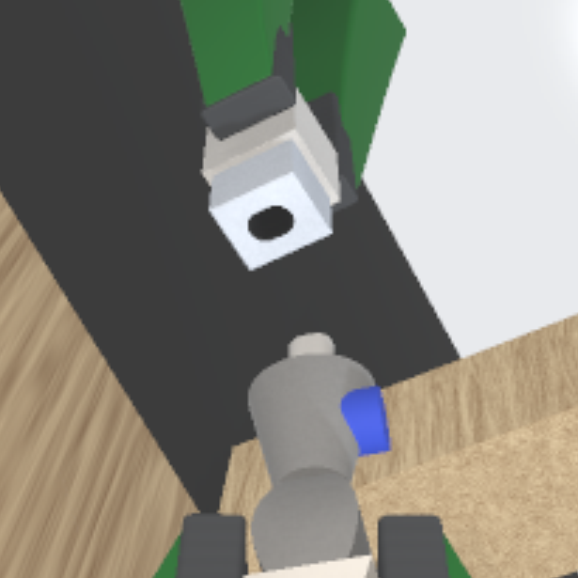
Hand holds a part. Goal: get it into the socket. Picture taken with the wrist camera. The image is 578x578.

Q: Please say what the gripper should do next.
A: Swing the part's rear end 2° away from the viewer, pivoting on its tip. Roll it 16° anticlockwise, as seen from its rear end. Shift the part 6.7 mm to the left and 3.3 mm toward the viewer. Then slide it straight in.
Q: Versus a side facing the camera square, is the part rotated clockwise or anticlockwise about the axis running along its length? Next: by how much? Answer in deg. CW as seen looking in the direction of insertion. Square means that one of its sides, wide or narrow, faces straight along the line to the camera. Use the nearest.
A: anticlockwise, 13°
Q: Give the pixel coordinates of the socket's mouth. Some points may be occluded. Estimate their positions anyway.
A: (270, 223)
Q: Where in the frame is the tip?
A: (311, 347)
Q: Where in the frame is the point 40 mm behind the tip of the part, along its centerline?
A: (312, 567)
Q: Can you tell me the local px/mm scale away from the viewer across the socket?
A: 4.6
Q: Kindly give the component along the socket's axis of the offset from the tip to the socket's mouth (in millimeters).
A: 27.7 mm
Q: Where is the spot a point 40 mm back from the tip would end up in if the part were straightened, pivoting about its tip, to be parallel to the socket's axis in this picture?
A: (318, 576)
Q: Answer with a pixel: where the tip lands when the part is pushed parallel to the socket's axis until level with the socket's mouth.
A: (307, 238)
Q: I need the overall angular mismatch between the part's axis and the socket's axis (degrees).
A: 3°
